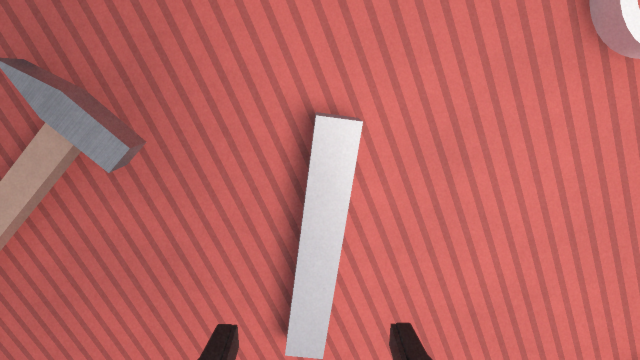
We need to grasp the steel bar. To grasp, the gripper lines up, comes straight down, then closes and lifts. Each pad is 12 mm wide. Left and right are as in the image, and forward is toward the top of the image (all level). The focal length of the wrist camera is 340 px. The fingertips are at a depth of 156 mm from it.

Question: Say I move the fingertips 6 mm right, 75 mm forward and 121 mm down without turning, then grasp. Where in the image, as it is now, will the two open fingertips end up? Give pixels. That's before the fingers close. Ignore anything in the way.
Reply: [275, 130] and [369, 131]

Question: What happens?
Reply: It swings in the fingers, since they grip too far from its center of mass.

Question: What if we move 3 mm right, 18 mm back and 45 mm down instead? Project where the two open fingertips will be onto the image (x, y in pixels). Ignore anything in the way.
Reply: [261, 305] and [377, 304]

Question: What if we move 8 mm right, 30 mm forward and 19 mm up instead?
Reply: [244, 304] and [426, 303]

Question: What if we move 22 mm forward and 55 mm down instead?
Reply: [255, 237] and [372, 237]
